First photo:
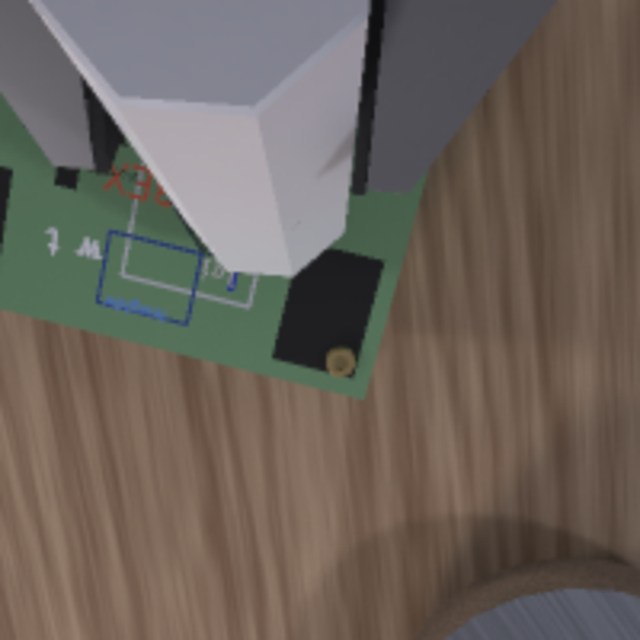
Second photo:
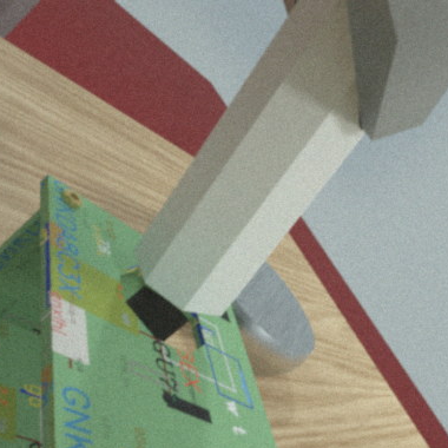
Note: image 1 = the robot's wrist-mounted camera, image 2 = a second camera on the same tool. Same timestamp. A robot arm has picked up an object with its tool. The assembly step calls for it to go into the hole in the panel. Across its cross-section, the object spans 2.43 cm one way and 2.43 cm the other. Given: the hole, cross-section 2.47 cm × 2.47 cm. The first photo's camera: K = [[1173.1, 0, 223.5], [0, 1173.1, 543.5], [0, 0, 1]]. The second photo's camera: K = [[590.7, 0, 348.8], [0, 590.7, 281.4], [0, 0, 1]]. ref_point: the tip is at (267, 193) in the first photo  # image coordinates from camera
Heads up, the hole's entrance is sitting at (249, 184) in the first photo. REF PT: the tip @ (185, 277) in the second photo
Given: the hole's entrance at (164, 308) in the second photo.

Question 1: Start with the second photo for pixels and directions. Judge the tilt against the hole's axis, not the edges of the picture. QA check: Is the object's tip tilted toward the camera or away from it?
The tip is tilted 10° away from the camera.

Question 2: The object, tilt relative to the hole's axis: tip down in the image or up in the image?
Down

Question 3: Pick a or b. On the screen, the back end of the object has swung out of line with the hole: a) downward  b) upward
b

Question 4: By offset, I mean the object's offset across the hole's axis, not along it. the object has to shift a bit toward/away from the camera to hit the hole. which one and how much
toward, 2.9 mm
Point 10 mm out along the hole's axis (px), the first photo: (242, 189)
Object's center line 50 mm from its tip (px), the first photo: (246, 108)
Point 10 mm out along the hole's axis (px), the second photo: (194, 282)
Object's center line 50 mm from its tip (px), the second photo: (309, 105)
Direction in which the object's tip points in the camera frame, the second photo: [-0.61, 0.69, 0.39]
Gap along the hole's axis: 7.9 mm
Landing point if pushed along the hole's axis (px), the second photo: (161, 297)
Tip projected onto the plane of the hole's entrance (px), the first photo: (272, 188)
